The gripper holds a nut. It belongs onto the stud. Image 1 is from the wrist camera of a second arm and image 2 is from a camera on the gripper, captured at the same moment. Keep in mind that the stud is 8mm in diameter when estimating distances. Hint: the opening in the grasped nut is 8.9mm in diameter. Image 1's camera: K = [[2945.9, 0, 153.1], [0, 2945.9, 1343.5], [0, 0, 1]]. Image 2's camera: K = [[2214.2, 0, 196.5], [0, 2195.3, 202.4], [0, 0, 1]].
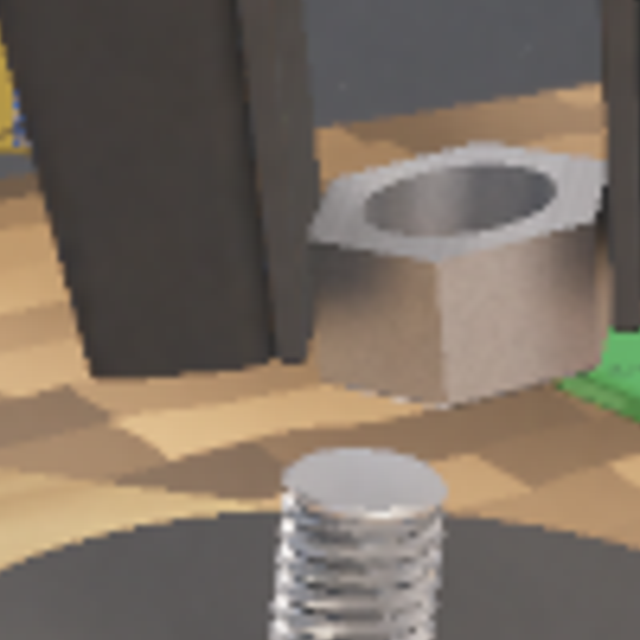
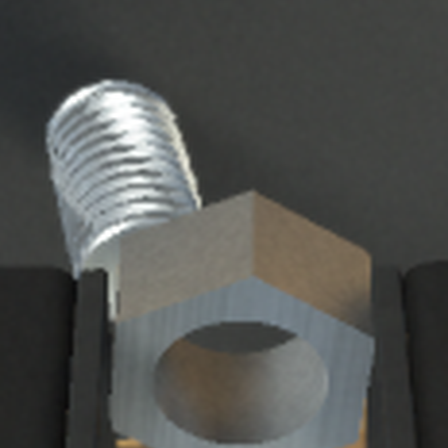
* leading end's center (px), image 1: (469, 347)
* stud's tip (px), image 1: (366, 479)
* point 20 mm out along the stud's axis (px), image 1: (409, 29)
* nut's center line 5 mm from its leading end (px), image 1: (461, 239)
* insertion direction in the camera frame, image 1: [-0.05, 0.78, 0.63]
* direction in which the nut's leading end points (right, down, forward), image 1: [0.14, 0.76, 0.63]
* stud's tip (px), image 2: (146, 274)
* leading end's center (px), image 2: (238, 293)
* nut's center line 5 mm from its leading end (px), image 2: (239, 359)
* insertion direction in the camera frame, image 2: [-0.17, -0.61, 0.78]
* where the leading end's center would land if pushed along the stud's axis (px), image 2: (219, 227)
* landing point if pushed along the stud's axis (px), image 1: (455, 464)

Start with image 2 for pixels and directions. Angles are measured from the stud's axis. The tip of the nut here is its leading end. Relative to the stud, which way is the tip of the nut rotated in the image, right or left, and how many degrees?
Right, 10.6 degrees

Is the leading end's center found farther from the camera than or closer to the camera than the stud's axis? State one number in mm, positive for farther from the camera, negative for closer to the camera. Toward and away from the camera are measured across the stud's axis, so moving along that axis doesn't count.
-1.9

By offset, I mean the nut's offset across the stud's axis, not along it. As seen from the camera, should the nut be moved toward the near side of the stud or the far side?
far

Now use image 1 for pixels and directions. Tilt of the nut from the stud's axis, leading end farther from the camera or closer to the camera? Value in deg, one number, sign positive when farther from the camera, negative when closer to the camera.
1.9
